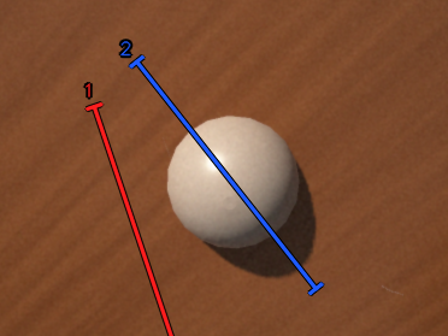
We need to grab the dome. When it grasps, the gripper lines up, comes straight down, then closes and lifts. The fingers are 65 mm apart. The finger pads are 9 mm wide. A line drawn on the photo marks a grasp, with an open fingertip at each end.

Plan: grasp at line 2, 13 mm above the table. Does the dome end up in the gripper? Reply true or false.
false
